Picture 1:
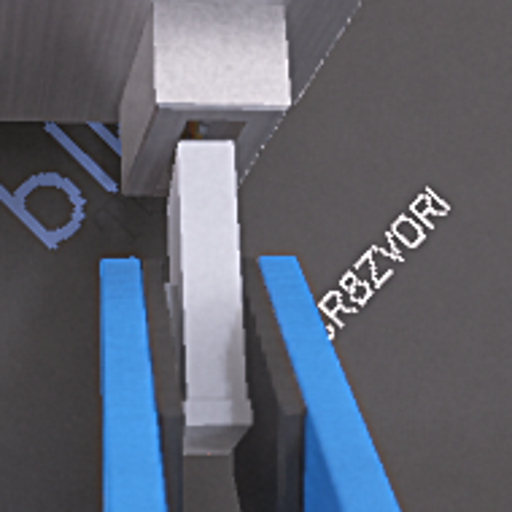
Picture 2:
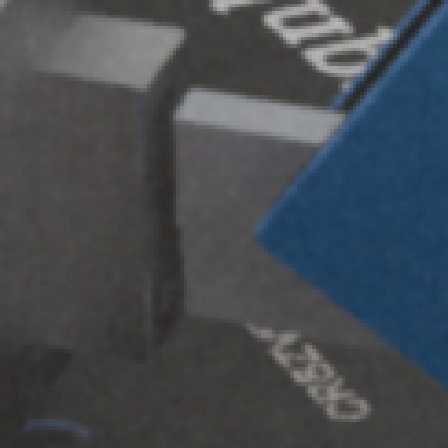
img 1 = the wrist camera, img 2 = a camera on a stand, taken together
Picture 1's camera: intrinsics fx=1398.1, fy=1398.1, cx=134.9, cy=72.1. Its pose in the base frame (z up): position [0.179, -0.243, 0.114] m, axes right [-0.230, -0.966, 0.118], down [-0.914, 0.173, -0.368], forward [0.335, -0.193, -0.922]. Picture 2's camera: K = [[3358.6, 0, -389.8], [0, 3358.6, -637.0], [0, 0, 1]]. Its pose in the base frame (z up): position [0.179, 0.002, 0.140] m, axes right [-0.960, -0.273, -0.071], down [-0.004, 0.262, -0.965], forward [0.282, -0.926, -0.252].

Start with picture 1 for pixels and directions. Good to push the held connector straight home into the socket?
No. Roll the held connector 5 degrees clockwise, as seen from its back end. Then slide it straight in.
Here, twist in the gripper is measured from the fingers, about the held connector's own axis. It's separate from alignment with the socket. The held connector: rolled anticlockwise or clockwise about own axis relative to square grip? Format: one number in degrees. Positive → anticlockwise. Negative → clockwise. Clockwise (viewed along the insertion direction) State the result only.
0
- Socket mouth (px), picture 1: (198, 156)
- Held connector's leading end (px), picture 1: (198, 173)
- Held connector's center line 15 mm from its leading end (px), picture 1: (204, 328)
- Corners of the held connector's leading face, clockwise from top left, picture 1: (177, 139), (233, 138), (215, 202), (167, 203)
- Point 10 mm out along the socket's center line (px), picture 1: (203, 257)
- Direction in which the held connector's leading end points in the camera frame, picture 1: [-0.02, -0.93, 0.37]
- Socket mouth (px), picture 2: (168, 197)
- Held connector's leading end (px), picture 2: (186, 201)
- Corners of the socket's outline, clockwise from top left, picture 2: (175, 78), (181, 286), (162, 315), (155, 105)
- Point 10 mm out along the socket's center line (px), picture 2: (276, 216)
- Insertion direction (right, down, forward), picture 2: [-0.88, -0.06, 0.47]
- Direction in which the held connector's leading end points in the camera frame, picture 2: [-0.88, -0.06, 0.47]
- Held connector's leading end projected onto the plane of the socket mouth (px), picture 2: (168, 197)
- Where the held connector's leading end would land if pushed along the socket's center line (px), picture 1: (197, 156)
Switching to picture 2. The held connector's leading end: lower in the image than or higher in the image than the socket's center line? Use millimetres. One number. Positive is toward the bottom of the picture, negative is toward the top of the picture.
0.1
